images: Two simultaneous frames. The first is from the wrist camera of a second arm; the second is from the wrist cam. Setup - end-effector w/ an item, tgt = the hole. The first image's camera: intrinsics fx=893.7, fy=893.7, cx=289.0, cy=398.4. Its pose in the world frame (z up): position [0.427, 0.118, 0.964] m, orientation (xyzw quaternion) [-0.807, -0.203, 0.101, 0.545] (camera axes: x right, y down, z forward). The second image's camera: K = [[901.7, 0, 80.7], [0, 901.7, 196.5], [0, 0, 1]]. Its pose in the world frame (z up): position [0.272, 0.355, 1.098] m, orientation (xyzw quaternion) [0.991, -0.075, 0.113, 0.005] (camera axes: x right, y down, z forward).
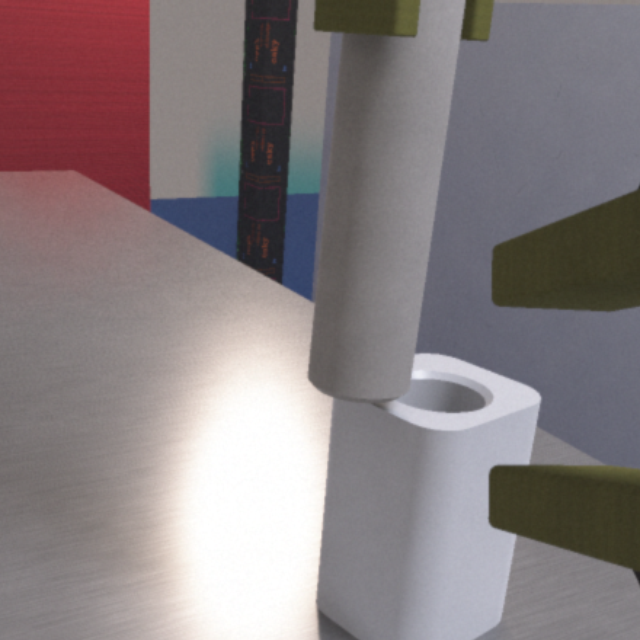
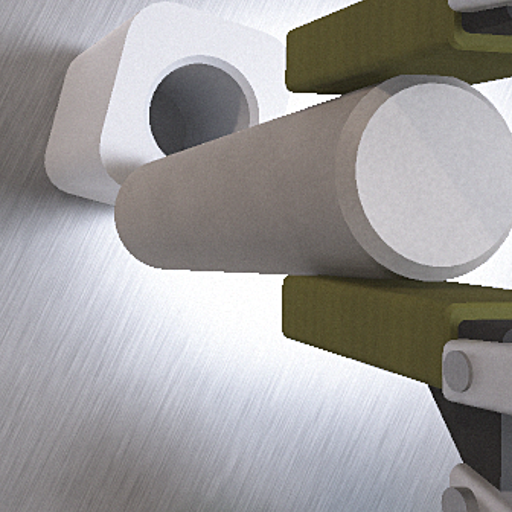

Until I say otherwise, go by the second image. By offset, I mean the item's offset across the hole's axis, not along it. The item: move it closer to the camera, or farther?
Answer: Farther
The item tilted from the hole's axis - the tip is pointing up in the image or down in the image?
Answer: Down
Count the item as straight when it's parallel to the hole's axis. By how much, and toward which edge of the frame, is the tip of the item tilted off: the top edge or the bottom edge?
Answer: 3.3° toward the bottom edge
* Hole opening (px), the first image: (437, 390)
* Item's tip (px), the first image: (357, 387)
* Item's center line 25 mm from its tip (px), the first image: (368, 302)
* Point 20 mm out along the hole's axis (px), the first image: (445, 327)
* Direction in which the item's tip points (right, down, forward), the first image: [-0.09, 0.94, 0.34]
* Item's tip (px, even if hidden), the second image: (165, 214)
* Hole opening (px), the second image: (202, 116)
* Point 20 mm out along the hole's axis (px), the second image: (230, 108)
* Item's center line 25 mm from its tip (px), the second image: (197, 209)
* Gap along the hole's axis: 5.4 mm
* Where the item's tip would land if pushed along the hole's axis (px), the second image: (158, 214)
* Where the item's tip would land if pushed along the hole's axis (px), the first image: (356, 405)
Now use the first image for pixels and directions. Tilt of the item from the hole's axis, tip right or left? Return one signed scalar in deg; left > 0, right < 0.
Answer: 1.3
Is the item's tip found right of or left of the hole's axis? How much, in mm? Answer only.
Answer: 23.1 mm left
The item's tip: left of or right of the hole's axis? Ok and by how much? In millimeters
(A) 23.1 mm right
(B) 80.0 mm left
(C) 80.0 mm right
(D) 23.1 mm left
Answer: D
